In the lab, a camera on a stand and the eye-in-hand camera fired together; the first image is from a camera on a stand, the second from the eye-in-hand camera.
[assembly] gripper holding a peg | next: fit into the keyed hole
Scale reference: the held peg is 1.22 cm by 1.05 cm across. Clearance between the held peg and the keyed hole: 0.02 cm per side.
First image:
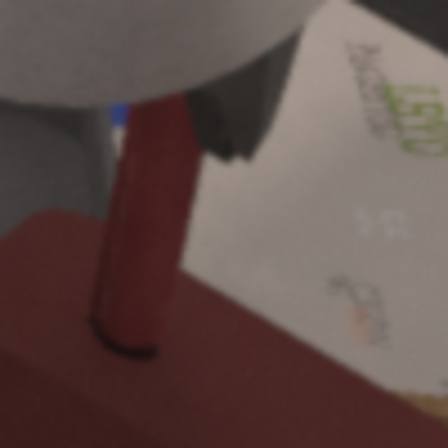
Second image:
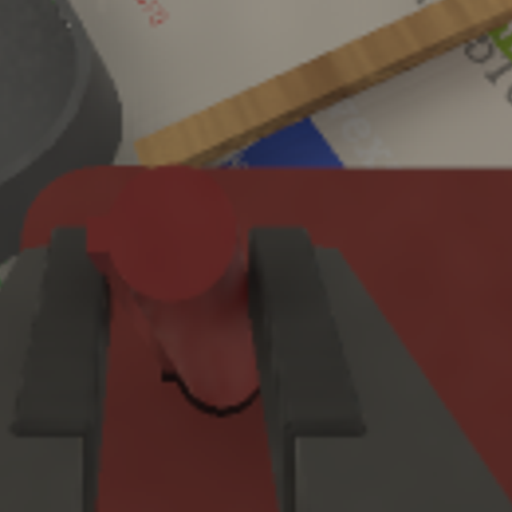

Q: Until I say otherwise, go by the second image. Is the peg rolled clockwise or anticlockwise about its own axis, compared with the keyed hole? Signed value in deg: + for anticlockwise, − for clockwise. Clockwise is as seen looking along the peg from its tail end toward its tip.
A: 0.3

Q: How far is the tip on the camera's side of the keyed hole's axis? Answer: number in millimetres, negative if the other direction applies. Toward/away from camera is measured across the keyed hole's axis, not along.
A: 0

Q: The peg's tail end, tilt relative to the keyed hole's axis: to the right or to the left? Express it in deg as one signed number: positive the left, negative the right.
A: 4.3

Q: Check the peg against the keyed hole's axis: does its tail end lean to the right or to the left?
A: left

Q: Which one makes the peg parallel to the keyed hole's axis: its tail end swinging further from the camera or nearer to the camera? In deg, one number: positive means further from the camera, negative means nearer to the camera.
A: 16.7

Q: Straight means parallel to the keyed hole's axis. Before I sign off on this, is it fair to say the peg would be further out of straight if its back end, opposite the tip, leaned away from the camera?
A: No

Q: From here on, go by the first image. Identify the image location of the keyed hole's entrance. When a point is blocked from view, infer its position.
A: (126, 339)

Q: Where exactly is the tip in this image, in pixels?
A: (133, 323)

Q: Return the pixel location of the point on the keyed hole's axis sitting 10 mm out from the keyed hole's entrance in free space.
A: (149, 286)

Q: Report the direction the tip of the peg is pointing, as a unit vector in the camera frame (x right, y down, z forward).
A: [-0.14, 0.63, 0.77]

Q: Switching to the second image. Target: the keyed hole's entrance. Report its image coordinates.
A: (219, 369)

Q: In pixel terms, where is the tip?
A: (221, 358)

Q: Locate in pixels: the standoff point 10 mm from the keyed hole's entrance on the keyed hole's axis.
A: (222, 330)

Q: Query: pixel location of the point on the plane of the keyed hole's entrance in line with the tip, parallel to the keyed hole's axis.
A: (220, 369)

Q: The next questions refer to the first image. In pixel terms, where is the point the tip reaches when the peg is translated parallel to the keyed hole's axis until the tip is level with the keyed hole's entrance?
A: (126, 339)
